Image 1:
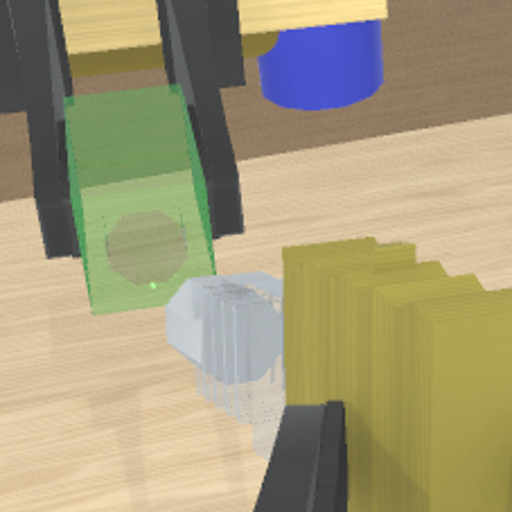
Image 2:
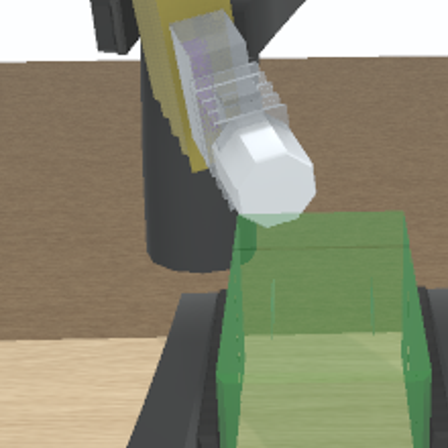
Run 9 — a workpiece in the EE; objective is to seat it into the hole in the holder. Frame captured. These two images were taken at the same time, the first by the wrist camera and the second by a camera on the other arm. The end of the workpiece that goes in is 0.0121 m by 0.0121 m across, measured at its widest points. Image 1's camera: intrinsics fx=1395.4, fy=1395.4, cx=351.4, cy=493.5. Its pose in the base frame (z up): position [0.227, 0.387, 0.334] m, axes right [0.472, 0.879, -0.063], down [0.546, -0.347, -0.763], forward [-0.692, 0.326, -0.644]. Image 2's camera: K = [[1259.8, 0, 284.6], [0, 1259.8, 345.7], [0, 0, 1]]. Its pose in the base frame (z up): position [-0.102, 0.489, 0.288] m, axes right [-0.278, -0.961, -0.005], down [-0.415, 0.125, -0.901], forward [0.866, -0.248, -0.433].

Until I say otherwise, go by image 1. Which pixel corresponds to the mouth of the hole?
[147, 250]
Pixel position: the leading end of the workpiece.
[204, 317]
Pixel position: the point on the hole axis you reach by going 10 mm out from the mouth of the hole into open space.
[152, 280]
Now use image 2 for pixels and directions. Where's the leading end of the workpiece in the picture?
[277, 191]
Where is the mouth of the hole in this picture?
[321, 287]
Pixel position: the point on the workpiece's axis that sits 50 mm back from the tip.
[188, 43]
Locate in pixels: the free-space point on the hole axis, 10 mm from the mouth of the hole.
[321, 256]
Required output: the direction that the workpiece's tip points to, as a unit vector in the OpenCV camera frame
[0.32, 0.61, -0.73]
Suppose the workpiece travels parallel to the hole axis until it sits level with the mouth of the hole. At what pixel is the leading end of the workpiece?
[272, 269]
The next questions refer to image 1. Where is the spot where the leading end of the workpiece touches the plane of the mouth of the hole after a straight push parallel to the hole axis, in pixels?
[185, 229]
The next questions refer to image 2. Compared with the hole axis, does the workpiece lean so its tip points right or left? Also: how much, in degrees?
Right, 19.7°
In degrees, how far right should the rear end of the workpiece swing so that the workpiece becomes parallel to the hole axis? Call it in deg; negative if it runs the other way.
+19.7
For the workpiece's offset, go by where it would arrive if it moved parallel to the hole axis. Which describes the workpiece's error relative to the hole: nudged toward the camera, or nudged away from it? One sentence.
It's nudged toward the camera.
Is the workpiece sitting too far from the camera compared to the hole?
No
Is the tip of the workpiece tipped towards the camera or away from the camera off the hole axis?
Away
